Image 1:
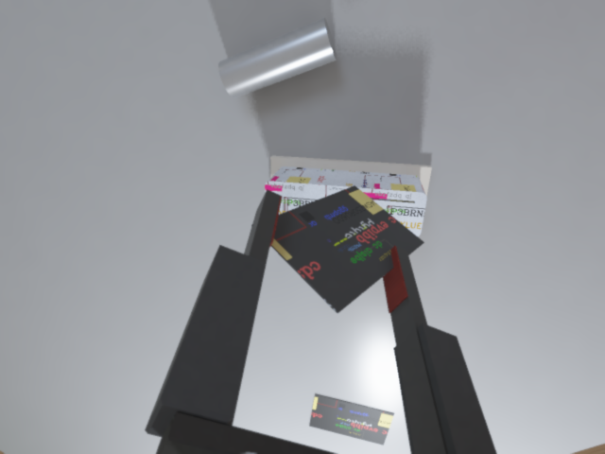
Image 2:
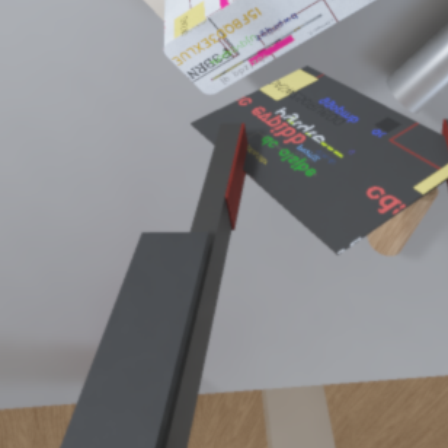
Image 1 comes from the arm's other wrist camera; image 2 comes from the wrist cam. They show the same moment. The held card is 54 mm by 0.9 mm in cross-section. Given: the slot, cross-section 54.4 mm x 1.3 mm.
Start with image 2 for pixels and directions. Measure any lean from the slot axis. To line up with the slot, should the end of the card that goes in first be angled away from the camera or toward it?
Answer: toward

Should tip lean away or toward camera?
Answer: toward

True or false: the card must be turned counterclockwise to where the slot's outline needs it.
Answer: True

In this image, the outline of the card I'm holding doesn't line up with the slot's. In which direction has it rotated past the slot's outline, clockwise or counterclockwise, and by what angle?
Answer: Clockwise, 25°.

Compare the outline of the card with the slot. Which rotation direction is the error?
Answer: Clockwise

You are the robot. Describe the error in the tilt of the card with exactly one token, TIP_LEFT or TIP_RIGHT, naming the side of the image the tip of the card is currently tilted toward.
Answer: TIP_LEFT

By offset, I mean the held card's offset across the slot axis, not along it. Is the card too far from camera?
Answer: Yes

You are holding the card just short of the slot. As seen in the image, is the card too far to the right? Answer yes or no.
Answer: No

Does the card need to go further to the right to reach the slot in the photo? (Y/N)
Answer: Y
